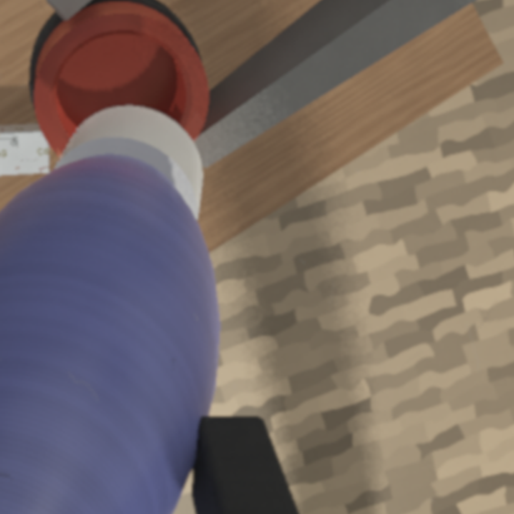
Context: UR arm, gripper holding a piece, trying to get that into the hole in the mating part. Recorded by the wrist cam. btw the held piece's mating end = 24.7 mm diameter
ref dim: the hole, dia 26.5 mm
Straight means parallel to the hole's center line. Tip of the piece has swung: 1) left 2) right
2

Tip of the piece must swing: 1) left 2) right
1

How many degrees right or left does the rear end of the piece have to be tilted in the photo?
14° right.

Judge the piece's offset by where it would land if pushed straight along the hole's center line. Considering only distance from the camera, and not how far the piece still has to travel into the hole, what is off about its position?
It is too far from the camera
